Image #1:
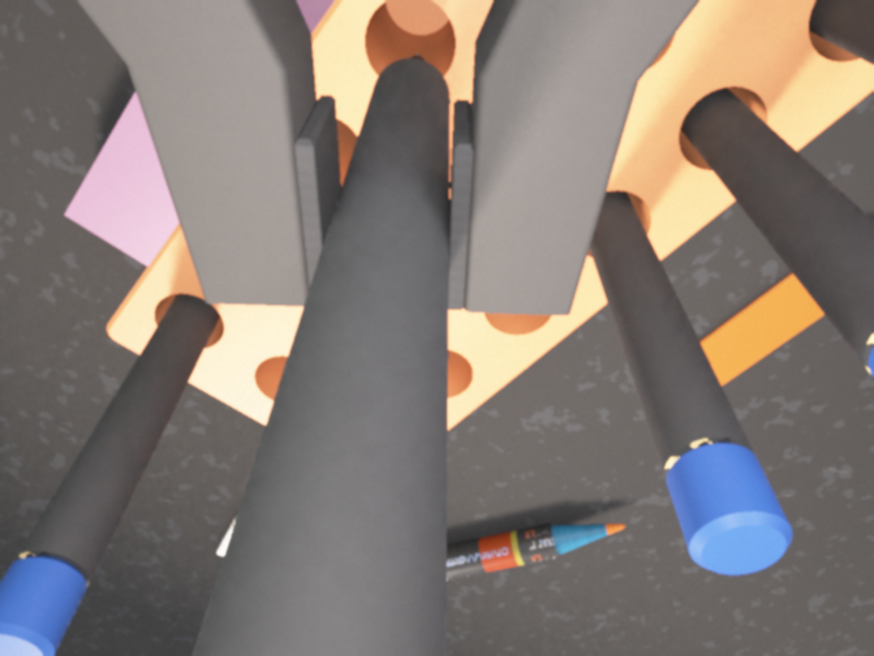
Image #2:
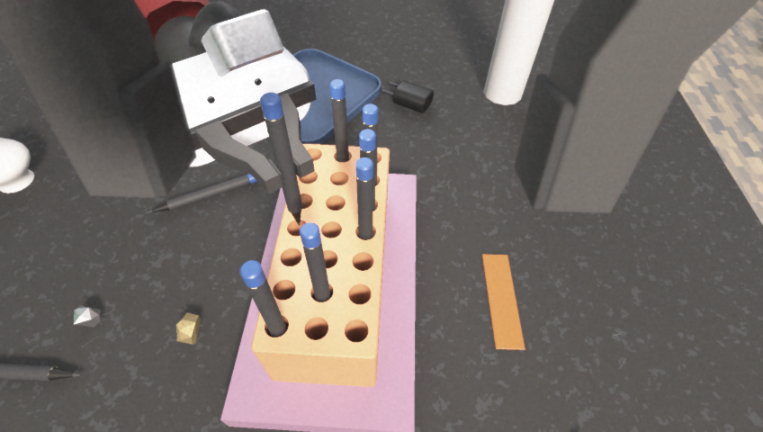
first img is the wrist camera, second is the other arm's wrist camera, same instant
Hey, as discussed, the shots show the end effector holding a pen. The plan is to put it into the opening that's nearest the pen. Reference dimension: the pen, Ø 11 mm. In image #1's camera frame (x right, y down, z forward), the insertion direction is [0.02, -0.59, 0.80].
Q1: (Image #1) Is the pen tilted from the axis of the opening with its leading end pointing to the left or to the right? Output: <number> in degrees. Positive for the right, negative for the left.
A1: 0
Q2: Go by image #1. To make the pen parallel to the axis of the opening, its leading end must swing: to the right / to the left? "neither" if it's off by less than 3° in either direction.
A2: neither
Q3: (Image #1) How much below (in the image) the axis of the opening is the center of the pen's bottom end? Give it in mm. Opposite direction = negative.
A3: 1.2
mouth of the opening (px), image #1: (410, 44)
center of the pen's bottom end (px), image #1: (418, 57)
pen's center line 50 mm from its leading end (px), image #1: (398, 181)
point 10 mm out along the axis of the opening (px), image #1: (406, 60)
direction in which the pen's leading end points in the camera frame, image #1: [0.02, -0.59, 0.80]
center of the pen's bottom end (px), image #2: (299, 225)
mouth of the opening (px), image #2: (297, 227)
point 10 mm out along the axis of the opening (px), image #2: (295, 220)
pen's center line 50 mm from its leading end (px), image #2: (289, 181)
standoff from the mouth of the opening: 3.6 mm
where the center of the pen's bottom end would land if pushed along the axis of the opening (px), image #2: (299, 227)
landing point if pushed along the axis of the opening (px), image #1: (418, 51)
